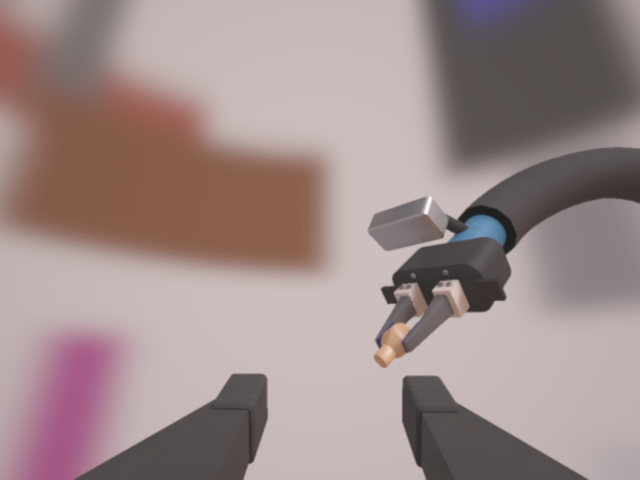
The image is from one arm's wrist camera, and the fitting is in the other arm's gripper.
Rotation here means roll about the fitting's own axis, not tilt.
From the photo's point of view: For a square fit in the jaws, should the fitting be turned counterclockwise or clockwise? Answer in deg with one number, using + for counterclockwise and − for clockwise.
-30
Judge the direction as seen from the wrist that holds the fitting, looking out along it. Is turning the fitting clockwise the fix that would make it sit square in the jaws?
No
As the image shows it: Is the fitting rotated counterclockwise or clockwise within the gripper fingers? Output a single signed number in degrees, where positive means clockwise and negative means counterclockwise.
-30
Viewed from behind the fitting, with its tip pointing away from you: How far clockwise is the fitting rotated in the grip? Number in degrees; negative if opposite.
30
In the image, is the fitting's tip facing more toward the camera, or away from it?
Toward
